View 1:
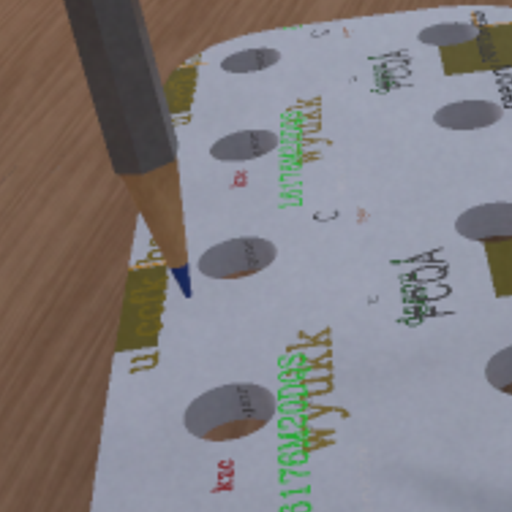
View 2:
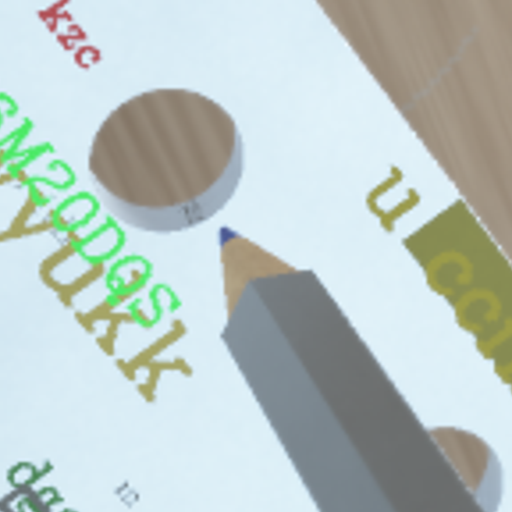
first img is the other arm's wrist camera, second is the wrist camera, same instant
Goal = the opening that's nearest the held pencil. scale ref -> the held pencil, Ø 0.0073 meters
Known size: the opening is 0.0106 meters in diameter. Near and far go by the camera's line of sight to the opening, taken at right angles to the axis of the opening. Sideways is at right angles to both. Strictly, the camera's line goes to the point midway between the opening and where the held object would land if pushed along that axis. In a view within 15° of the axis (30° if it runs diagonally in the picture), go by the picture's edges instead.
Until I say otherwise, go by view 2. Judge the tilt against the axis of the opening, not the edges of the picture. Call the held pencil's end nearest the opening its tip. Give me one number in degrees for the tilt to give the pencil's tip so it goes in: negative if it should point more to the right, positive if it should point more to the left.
-4.9°
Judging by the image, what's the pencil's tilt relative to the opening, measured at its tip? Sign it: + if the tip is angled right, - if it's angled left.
-4.9°
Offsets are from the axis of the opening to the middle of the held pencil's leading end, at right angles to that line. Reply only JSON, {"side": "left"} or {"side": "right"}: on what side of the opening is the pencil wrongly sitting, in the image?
{"side": "right"}
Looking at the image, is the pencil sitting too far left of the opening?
No
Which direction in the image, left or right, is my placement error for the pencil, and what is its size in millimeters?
Right, 2.0 mm
